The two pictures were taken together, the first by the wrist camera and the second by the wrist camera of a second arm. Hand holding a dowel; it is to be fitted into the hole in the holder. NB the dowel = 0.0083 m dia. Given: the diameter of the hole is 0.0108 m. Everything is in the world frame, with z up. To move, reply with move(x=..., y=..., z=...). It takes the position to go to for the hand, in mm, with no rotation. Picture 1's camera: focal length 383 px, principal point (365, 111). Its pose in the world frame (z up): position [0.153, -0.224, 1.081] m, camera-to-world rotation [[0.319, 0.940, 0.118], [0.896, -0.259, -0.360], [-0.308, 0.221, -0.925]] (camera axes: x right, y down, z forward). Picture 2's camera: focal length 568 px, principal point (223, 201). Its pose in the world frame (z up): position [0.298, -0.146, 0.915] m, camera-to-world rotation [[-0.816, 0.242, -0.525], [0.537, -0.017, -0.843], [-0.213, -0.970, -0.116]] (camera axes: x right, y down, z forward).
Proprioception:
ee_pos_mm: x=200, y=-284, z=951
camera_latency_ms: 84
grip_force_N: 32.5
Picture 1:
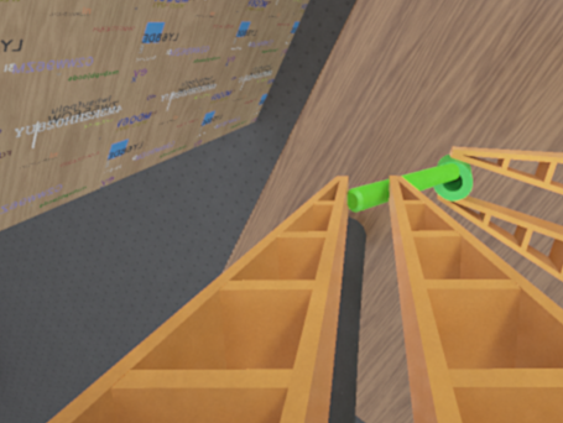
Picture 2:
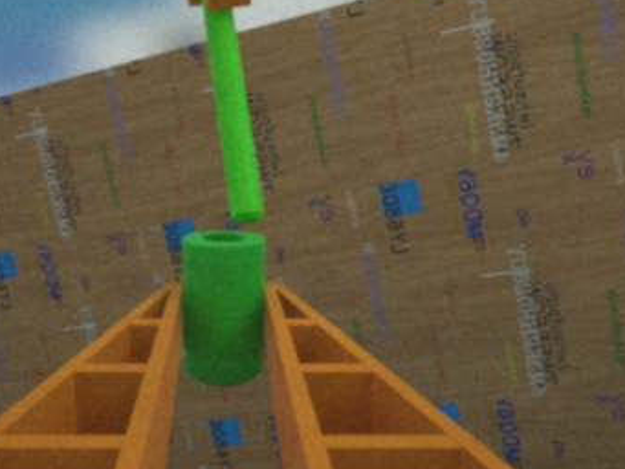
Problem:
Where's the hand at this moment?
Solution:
x=200, y=-284, z=951
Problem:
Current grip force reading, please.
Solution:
32.5 N
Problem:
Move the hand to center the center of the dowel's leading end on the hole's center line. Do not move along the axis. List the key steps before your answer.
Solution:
Now at x=200, y=-284, z=951
Move by x=6, y=-2, z=1
x: 200 + 6 = 206
y: -284 - 2 = -286
z: 951 + 1 = 952
So: move(x=206, y=-286, z=952)
